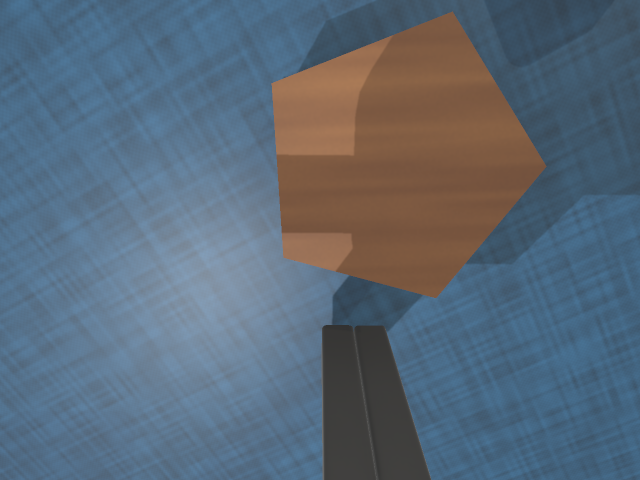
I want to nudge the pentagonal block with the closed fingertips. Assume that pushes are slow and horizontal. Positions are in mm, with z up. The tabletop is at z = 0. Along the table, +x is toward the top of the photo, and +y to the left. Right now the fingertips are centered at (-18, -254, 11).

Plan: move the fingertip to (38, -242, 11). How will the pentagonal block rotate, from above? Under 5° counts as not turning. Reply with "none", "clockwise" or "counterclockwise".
clockwise

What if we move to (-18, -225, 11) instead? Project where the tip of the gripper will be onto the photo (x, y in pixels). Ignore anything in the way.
(251, 344)
